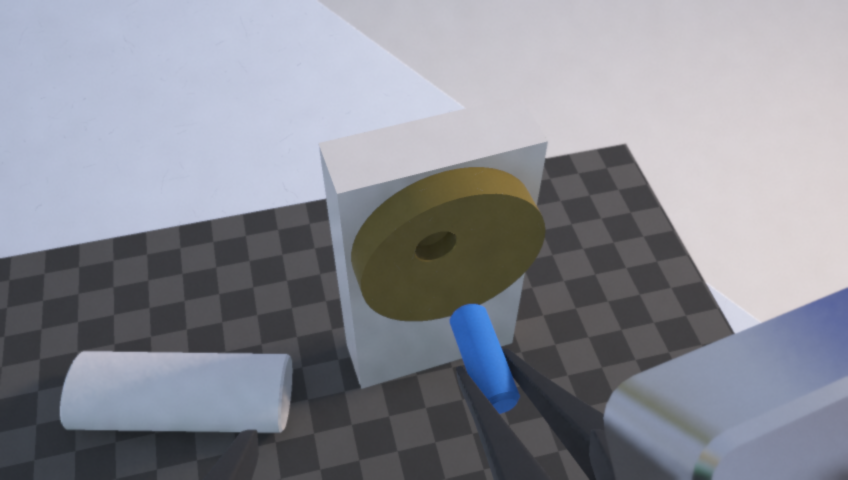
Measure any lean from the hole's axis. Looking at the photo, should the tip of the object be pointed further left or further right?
It should be pointed further left.
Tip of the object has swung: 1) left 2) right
2
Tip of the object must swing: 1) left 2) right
1
